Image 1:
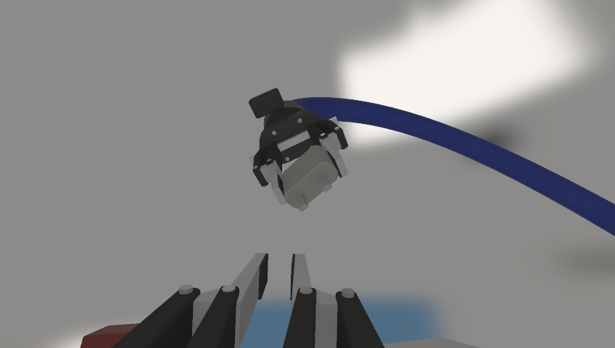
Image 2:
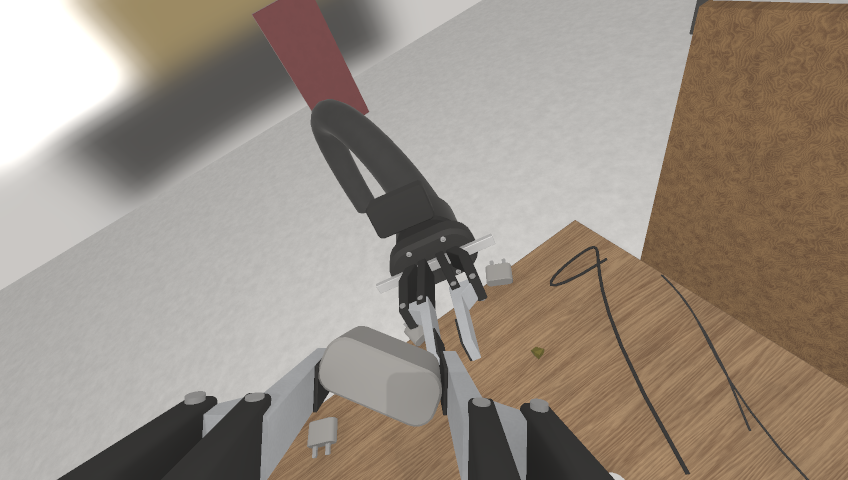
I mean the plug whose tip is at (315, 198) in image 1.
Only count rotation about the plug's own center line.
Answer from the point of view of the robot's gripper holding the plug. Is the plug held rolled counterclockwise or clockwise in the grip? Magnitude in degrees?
clockwise, 20 degrees
